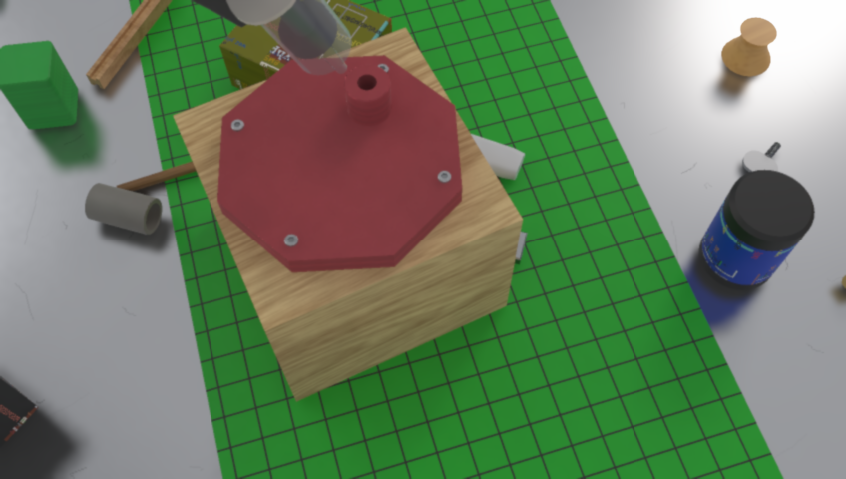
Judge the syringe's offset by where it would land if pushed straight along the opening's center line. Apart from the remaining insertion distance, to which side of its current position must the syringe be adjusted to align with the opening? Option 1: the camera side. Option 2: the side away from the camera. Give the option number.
2
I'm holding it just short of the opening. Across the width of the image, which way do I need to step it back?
To the right.
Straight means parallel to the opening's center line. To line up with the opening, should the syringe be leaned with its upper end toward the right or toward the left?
Its upper end should be leaned toward the right.
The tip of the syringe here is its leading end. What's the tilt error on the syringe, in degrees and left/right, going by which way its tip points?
18° right
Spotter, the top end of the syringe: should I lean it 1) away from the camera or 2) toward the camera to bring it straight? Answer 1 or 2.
1
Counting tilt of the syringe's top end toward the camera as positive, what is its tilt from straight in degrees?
9°
